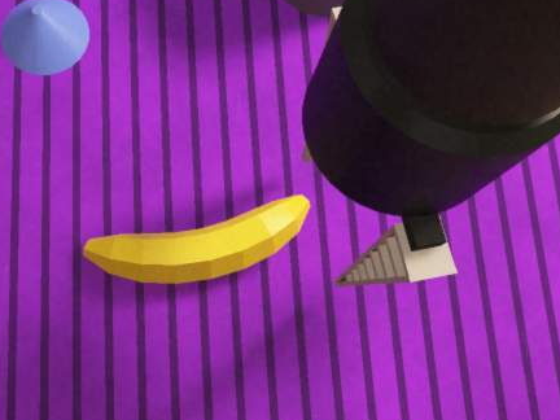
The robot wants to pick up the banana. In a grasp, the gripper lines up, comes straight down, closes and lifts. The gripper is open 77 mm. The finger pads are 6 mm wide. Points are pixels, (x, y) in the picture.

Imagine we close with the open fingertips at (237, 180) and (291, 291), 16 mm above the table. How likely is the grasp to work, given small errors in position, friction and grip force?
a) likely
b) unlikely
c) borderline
c
